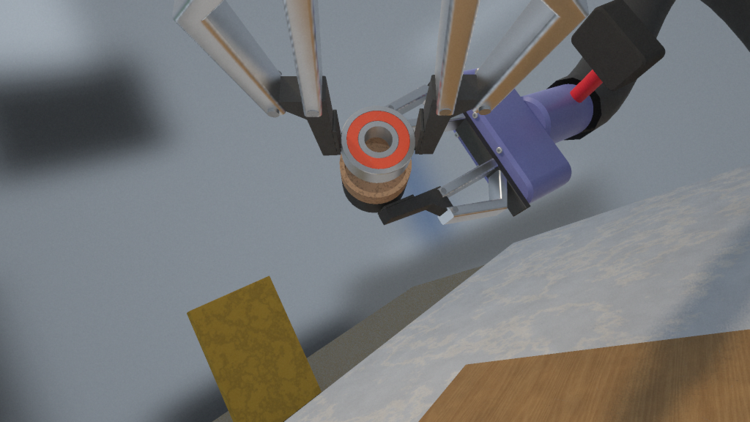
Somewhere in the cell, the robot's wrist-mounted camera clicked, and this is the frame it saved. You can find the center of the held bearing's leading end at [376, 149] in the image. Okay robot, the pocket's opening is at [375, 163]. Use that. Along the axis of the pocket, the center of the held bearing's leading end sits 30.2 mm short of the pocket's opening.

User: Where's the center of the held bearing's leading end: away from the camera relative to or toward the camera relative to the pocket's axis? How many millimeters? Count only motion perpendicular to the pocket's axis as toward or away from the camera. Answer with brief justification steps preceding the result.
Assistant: Leading end at [376, 149], pocket at [375, 163]
Gap along the axis ≈ 30.2 mm
Pushed straight in, it lands at [374, 170]
Its miss has a component of 7.9 px toward the camera
Scale that way ≈ 1.57 px/mm
Offset = 7.9 / 1.57 = 5.0 mm
Final answer: toward, 5.0 mm
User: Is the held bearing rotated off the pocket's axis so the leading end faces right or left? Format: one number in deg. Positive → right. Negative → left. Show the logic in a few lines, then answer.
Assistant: Leading end at [376, 149]
10 mm back along its center line: [378, 141]
If it were straight, that would be at [377, 141]
The difference has a component of 0.8 px right
At about 2.03 px/mm, that's 0.8 / 2.03 = 0.4 mm
Its tail end leans asin(0.4 / 10) = 2° that way, so its leading end points left
Final answer: -2
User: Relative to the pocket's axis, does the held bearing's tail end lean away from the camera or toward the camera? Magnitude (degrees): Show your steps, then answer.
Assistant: If it were straight, the held bearing would be seen about 25° from end-on
It's seen about 25° from end-on
Its tail end leans 25 - 25 = 0°
Final answer: 0°
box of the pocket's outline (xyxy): [344, 134, 406, 192]
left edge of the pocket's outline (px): [344, 160]
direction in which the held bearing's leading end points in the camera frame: [-0.07, 0.26, 0.96]
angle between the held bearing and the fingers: 4°
